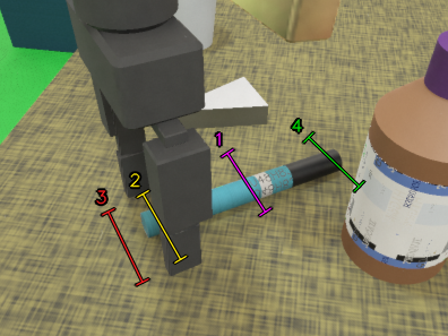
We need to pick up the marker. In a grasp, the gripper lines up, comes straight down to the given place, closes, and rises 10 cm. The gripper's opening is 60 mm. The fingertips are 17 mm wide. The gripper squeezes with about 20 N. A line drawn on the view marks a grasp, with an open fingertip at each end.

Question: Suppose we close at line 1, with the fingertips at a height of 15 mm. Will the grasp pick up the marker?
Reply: No
